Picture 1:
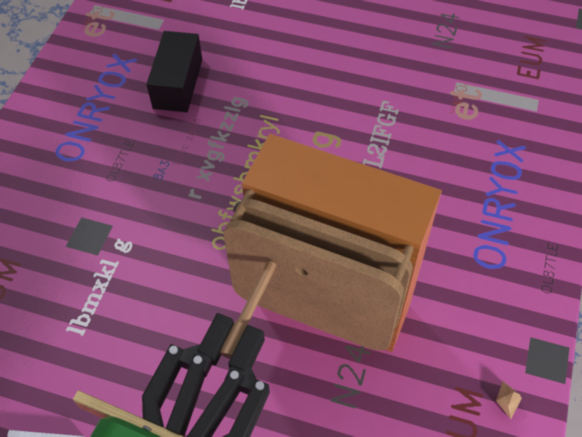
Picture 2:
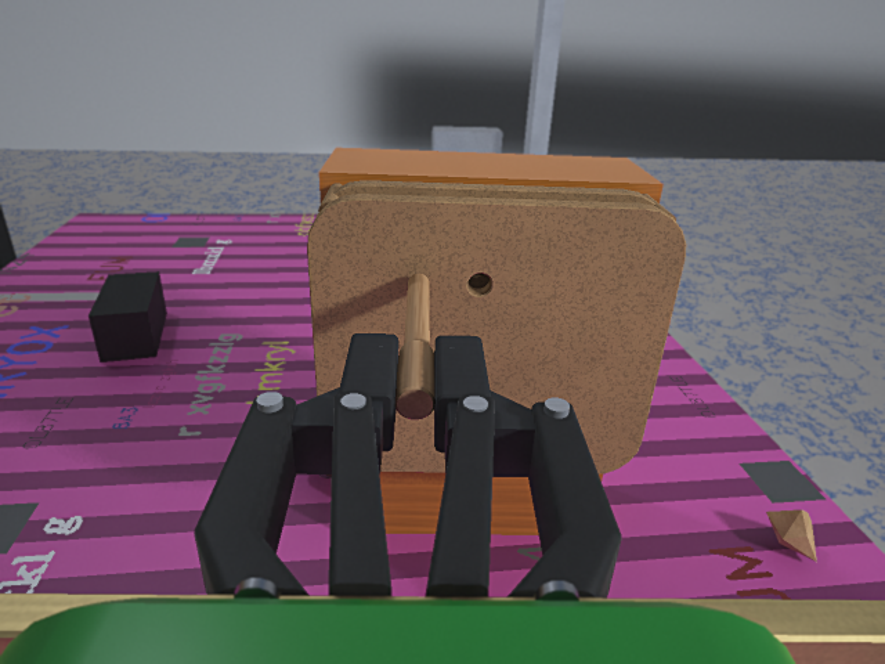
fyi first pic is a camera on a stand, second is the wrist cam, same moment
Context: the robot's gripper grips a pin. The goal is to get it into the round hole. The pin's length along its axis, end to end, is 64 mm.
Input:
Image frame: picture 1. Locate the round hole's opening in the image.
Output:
(301, 271)

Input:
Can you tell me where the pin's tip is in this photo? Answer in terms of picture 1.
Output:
(272, 262)

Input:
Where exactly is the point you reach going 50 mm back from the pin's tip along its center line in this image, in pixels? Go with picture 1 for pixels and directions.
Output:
(236, 333)

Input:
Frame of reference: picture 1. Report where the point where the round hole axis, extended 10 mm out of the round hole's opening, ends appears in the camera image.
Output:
(295, 285)

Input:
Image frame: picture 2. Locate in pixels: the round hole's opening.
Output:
(479, 284)

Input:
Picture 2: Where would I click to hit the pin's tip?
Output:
(418, 281)

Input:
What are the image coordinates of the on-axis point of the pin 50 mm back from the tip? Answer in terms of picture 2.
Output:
(416, 368)

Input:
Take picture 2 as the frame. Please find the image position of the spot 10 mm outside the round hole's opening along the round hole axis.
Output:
(482, 298)

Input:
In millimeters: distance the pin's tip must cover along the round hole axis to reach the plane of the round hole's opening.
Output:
1.7 mm

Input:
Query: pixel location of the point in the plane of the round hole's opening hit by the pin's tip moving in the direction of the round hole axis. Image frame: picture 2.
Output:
(418, 279)

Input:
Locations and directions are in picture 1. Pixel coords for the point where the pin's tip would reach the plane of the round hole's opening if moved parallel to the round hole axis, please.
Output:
(273, 260)

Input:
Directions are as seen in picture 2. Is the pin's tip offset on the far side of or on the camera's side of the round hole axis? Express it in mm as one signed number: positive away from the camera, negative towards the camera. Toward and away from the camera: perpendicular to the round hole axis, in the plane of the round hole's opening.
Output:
-3.4

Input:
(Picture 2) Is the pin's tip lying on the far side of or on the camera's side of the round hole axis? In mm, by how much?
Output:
Camera's side, 3.4 mm

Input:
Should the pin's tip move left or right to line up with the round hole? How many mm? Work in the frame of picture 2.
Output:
Right, 18.1 mm

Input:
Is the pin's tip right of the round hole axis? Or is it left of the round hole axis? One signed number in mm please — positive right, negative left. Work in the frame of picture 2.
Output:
-18.1

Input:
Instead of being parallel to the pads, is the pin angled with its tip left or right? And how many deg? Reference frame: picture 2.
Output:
0°

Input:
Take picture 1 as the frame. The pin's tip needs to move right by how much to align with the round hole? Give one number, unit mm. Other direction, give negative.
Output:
+18.2

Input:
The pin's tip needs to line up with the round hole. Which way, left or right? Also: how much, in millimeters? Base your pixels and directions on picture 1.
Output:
Right, 18.2 mm
